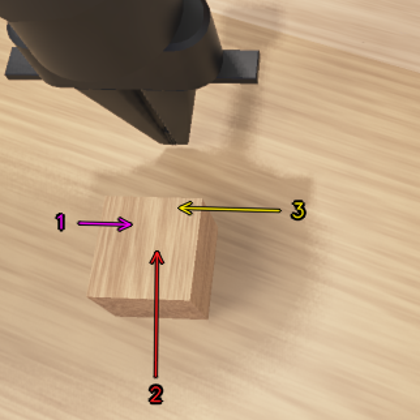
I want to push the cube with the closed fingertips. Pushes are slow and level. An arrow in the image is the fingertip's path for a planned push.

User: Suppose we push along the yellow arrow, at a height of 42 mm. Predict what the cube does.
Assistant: It slides, and turns counterclockwise by about 25° (seen from above).

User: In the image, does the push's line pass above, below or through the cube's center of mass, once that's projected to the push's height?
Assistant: Above it

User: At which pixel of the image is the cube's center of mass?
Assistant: [157, 259]

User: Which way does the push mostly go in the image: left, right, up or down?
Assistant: left
